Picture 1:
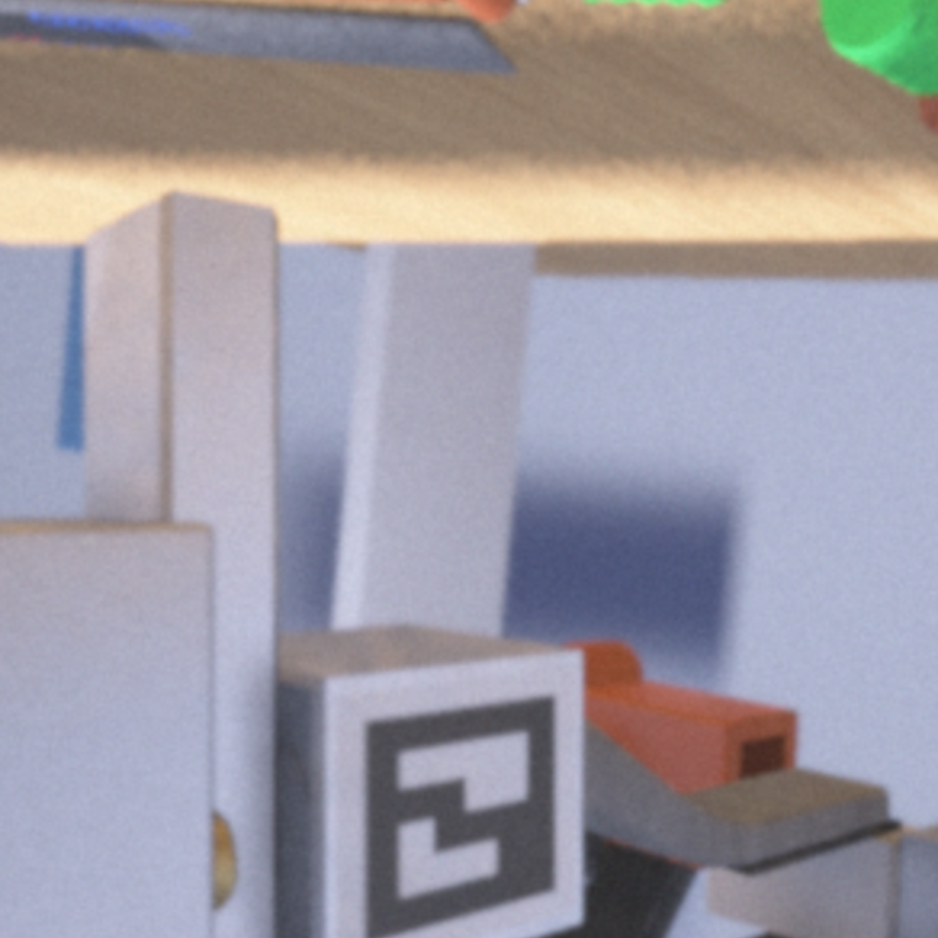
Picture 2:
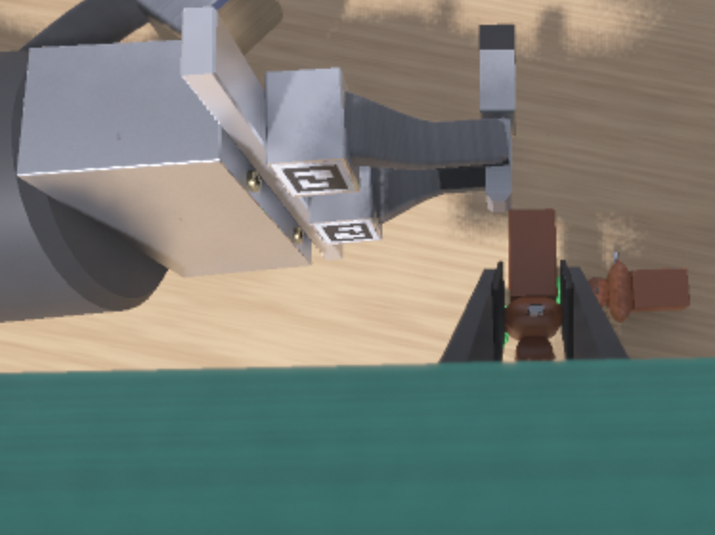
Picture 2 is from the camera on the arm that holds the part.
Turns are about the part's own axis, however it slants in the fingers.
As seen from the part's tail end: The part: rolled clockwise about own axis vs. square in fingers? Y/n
yes
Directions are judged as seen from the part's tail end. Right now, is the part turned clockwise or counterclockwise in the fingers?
clockwise
